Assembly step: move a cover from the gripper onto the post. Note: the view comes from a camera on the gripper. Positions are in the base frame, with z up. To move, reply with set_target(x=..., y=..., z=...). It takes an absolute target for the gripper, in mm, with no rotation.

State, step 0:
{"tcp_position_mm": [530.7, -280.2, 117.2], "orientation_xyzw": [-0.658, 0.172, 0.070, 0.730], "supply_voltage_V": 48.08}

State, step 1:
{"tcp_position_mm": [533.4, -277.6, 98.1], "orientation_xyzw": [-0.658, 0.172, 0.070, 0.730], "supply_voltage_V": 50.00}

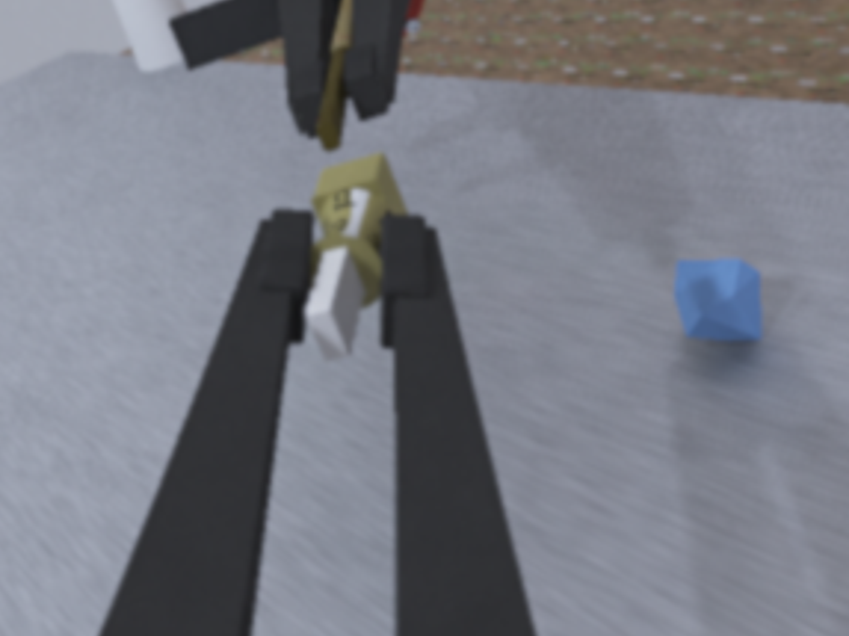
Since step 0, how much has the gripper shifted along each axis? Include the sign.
[2.7, 2.6, -19.1]

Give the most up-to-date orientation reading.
[-0.658, 0.172, 0.070, 0.730]

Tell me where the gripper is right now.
[533.4, -277.6, 98.1]
